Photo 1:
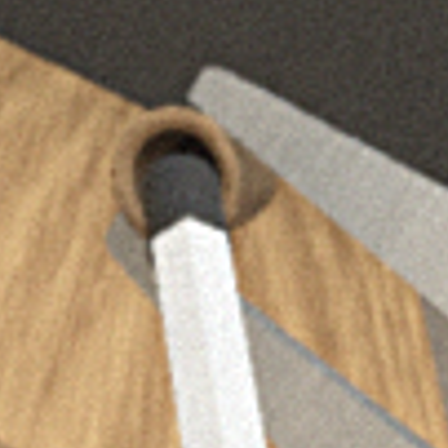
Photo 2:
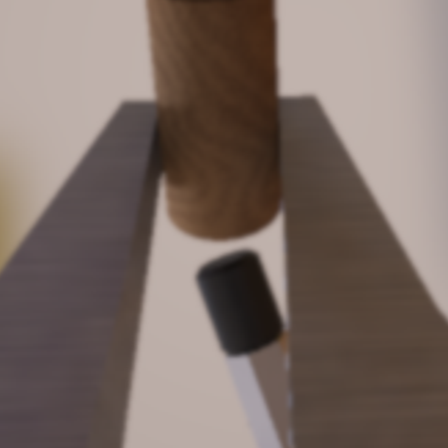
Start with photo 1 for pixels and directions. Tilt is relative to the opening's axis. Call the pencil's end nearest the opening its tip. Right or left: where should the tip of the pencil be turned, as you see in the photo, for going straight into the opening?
right
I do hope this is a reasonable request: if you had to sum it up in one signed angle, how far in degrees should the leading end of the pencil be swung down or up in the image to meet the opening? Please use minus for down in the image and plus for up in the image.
-32°
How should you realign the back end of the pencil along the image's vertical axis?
Tilt it up
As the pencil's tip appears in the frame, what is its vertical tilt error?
Tip tilted up
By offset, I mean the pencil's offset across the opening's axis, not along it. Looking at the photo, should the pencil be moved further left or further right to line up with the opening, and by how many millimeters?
Further left, 1.5 mm
